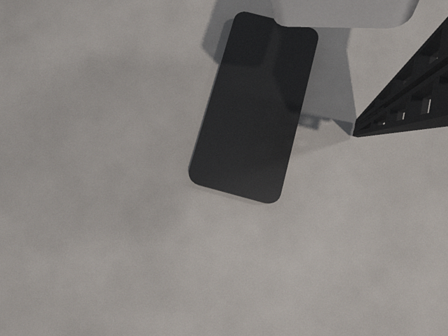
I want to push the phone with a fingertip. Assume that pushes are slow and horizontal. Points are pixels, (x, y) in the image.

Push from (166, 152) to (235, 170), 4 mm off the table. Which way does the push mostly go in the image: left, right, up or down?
right

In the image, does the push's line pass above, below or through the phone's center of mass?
Below it

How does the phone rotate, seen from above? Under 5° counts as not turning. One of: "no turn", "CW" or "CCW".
CCW
